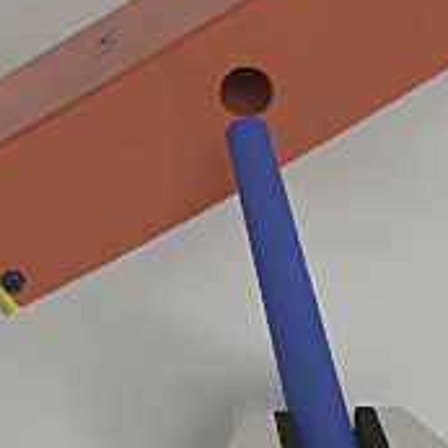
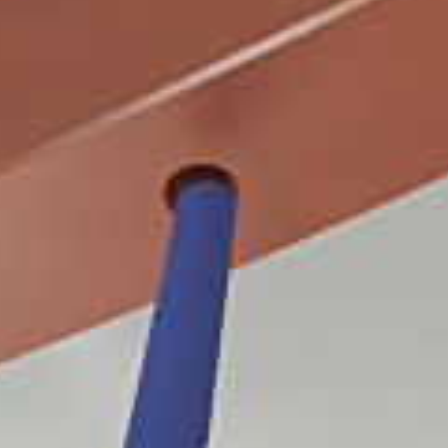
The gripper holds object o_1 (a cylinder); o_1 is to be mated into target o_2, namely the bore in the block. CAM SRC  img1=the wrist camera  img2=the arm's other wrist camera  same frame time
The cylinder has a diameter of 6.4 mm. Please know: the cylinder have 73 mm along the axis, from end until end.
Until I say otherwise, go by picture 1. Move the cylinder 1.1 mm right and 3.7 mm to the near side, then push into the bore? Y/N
No. Tilt the cylinder's rear end 17 degrees to the near side, pivoting on its tip. Then make that move, and guide it straight in.
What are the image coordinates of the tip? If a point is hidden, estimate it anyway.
[247, 133]
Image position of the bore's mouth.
[246, 92]
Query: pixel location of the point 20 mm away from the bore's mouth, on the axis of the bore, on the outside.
[256, 139]
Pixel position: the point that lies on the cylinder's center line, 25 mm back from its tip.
[276, 248]
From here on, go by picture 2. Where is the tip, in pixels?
[207, 209]
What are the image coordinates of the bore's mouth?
[202, 193]
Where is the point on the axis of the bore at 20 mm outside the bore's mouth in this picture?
[204, 318]
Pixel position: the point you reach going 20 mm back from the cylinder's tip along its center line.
[192, 293]
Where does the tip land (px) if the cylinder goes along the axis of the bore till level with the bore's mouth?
[206, 167]
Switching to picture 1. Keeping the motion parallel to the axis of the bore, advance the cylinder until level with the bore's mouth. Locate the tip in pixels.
[243, 116]
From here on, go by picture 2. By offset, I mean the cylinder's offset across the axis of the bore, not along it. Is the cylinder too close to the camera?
Yes.
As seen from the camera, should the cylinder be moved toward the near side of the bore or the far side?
far
